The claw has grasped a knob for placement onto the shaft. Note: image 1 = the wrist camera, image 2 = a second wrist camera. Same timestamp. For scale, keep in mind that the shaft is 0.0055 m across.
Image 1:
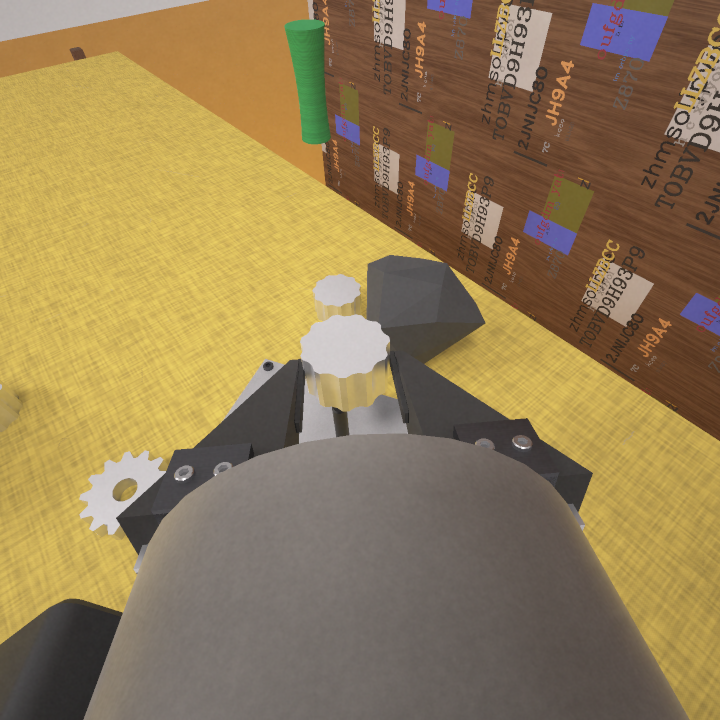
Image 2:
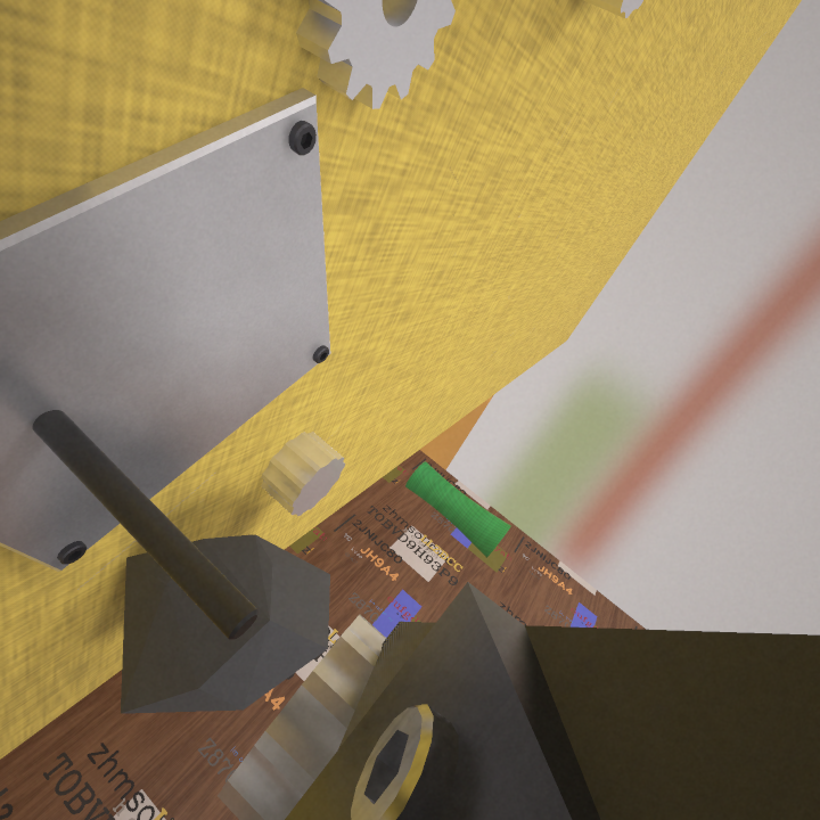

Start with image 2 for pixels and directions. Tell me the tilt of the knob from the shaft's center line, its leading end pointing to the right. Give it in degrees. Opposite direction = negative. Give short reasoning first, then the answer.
Leading end at (295, 696)
10 mm back along its center line: (344, 743)
If it were straight, that would be at (343, 746)
The difference has a component of 2.9 px to the right
At about 7.81 px/mm, that's 2.9 / 7.81 = 0.4 mm
Its tail end leans asin(0.4 / 10) = 2° that way, so its leading end points to the left
So: -2

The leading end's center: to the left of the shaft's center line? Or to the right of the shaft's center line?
left

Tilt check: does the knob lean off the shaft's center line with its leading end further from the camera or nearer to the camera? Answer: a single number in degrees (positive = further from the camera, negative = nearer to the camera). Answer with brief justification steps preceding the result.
If it were straight, the knob would be seen about 85° from end-on
It's seen about 89° from end-on
Its tail end leans 89 - 85 = 4° further from the camera, so its leading end points nearer to the camera
So: -4

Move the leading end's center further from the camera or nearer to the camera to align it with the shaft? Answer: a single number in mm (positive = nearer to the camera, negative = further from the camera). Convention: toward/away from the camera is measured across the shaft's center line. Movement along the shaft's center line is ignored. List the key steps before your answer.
Image 2: leading end at (295, 696), shaft at (245, 626)
Image 1: leading end at (347, 377), shaft at (339, 406)
Let g be the gap along the axis, d the offset away from image 2's camera, and s the offset to the right in image 2
s ≈ -1.6 mm
In image 2 it looks 12.9 mm out along the axis: 0.97 g + 0.22 d = 12.9
In image 1 it looks 9.9 mm out along the axis: 0.55 g + 0.71 d + 0.44 s = 9.9
Solving: g = 12.0 mm, d = 5.6 mm
So: 5.6
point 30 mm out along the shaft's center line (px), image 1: (332, 355)
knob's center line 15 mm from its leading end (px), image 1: (345, 348)
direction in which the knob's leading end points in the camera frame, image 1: [0.04, 0.68, 0.73]
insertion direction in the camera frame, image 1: [0.03, 0.63, 0.77]
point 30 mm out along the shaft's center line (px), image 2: (394, 781)
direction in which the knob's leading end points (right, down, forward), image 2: [-0.78, -0.60, 0.19]
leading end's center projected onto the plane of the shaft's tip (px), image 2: (243, 640)
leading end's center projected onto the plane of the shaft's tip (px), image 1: (349, 396)
